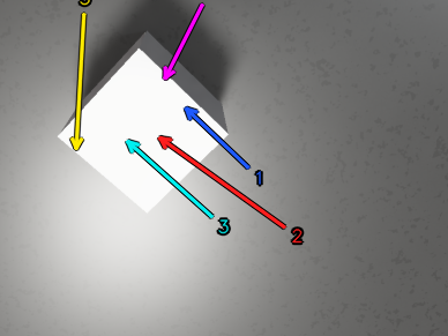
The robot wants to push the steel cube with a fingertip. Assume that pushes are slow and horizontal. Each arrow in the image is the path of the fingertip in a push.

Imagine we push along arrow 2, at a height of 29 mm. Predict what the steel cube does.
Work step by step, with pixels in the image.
The push goes from (284, 226) to (160, 138).
In the image, it goes mostly left.
The center of mass is at (146, 119). Projected to the push's height, it's at (145, 127).
The push's line passes through the center of mass.
Pushing left, through the center of mass, slides it with almost no turn.
Answer: It slides along with almost no turn.
